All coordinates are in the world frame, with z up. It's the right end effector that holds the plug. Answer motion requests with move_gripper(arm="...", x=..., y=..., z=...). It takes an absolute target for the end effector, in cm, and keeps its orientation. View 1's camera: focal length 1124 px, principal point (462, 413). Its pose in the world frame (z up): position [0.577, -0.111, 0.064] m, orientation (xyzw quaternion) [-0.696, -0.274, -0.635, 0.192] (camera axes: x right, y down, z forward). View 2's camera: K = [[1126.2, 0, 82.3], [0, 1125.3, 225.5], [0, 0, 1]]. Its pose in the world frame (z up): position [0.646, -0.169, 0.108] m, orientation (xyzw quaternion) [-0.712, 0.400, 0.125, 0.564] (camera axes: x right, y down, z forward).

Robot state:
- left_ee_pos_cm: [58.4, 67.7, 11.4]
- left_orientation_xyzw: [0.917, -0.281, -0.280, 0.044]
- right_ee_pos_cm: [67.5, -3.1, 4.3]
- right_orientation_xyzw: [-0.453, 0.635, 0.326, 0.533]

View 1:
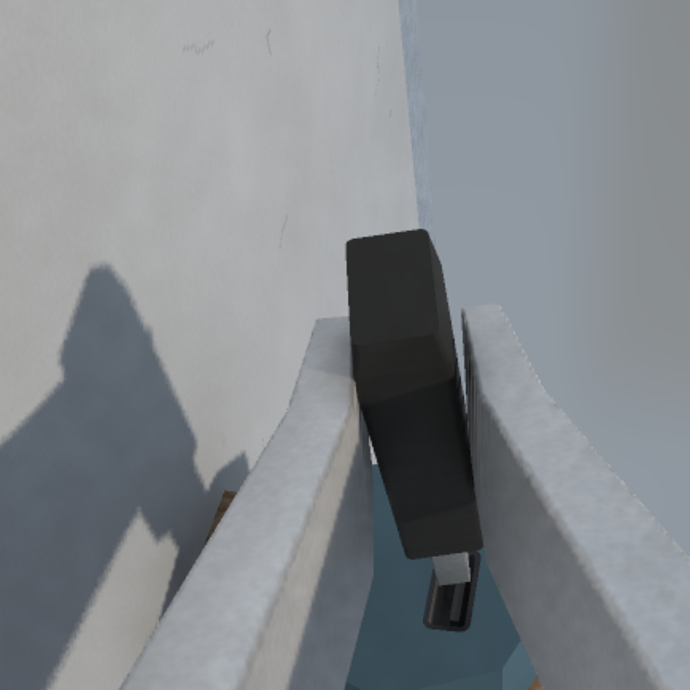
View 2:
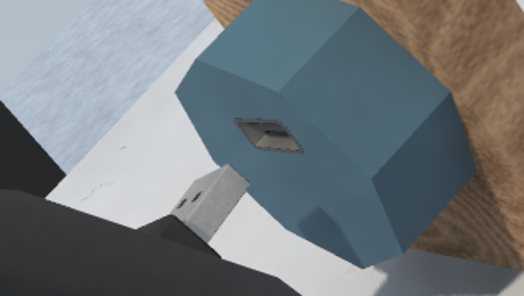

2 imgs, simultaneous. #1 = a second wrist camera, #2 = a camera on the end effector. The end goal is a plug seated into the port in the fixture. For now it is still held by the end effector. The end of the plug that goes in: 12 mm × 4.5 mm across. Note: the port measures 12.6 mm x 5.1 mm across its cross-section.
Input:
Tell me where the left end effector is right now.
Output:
[58.4, 67.7, 11.4]

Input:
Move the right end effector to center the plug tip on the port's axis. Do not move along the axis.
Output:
move_gripper(arm="right", x=67.5, y=-3.1, z=4.3)

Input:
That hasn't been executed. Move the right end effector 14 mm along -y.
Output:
move_gripper(arm="right", x=67.5, y=-4.5, z=4.3)
